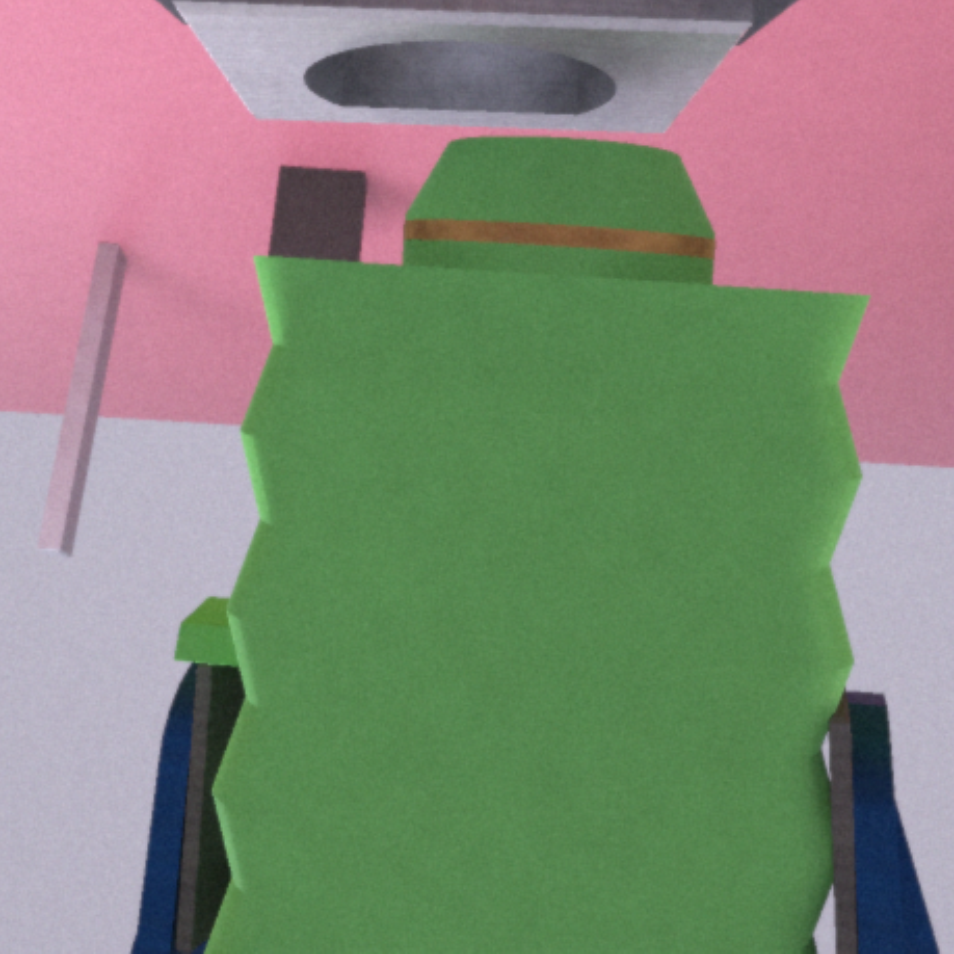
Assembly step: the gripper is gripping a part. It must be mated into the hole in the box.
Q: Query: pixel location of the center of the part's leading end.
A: [563, 151]

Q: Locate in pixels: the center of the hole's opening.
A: [460, 88]

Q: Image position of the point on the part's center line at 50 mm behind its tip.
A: [529, 703]

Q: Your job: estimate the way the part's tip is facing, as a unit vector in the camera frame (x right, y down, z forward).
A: [0.06, -1.00, 0.06]

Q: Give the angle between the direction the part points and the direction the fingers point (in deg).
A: 9.3 degrees

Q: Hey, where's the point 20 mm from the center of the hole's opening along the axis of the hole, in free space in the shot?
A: [452, 305]

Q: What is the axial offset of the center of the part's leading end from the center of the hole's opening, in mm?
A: 5.3 mm

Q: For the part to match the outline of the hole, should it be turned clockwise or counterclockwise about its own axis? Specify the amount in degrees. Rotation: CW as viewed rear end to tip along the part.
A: clockwise, 4.5 degrees

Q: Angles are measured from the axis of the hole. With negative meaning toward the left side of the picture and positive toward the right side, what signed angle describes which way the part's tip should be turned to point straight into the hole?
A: -2.1°

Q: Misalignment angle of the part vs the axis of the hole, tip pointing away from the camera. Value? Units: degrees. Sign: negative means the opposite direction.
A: -6.1

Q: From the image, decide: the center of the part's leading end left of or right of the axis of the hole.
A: right

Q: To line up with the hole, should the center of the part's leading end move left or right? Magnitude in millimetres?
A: left, 9.7 mm
